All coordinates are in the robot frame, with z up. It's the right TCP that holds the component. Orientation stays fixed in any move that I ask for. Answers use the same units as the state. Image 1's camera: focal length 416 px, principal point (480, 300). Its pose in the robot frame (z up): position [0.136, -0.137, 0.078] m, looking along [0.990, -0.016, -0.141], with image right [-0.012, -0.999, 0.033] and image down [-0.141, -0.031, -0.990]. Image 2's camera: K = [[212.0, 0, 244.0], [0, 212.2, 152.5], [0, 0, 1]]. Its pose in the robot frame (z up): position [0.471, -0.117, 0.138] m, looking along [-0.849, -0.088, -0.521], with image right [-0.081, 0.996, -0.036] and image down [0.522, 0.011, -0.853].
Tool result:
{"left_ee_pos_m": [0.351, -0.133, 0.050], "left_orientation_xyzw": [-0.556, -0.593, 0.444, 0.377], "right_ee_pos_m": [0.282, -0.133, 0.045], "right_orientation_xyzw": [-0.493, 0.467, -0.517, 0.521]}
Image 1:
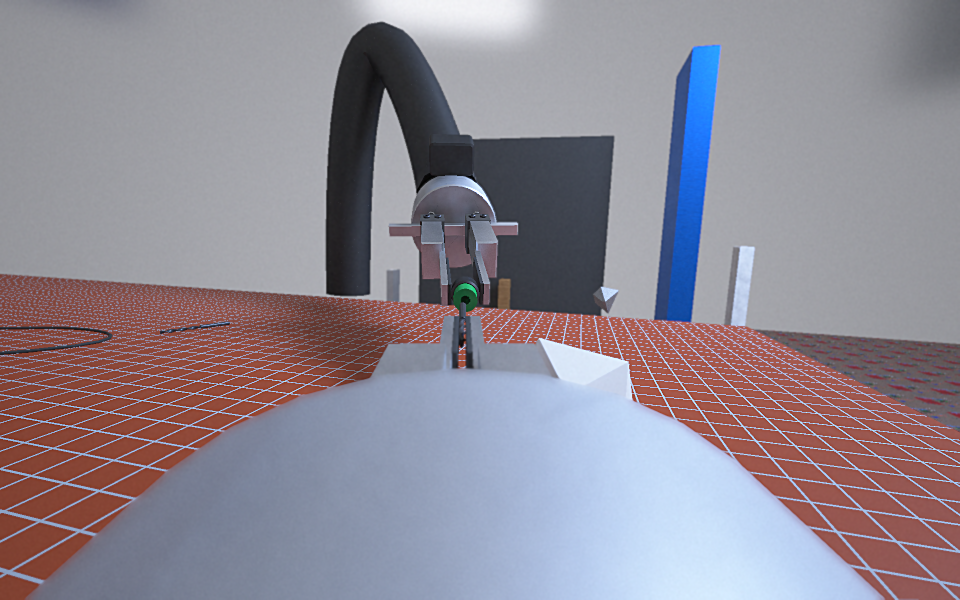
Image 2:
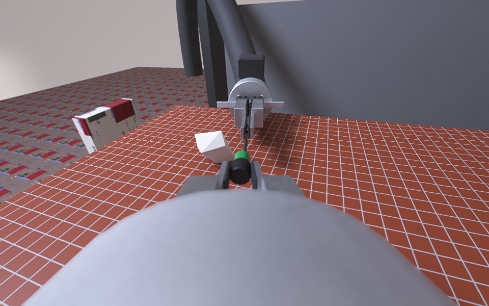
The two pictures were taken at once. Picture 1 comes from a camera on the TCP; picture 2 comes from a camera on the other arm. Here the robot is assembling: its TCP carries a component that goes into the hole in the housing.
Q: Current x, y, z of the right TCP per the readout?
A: [0.282, -0.133, 0.045]
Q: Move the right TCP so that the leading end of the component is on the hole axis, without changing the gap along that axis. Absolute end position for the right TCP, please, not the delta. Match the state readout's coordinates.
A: [0.282, -0.134, 0.045]
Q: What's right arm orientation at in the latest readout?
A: [-0.493, 0.467, -0.517, 0.521]
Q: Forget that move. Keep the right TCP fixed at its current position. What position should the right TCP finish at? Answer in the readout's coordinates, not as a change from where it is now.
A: [0.282, -0.133, 0.045]
